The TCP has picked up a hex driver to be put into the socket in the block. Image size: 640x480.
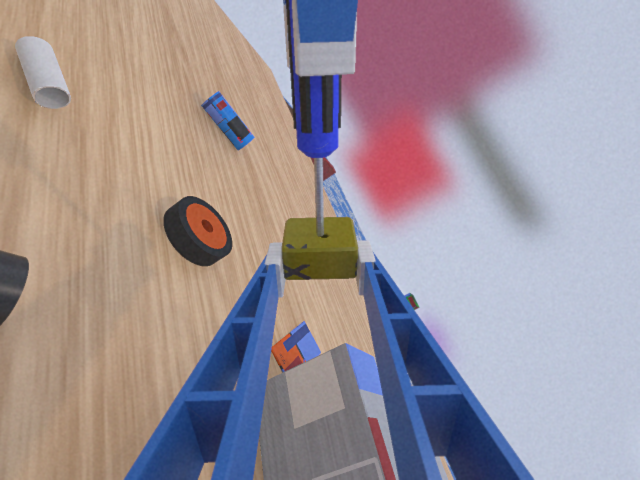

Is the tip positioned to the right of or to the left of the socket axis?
left

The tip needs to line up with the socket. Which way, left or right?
right

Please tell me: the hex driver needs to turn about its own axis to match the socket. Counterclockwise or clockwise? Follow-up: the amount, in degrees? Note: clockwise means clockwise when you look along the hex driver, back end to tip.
Hard to tell from this view: probably between 8.0 degrees clockwise and 50.0 degrees counterclockwise. A closer look or another angle would help.

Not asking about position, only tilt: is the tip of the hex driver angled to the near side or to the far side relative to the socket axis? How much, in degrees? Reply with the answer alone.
0.9 degrees to the far side
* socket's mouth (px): (324, 235)
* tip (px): (320, 234)
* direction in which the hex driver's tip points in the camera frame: [0.02, 0.84, 0.55]

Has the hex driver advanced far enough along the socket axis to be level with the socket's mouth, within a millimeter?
yes
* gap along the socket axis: 0.2 mm
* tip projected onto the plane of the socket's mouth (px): (320, 235)
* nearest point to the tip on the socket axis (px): (324, 235)
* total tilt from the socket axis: 0.9 degrees
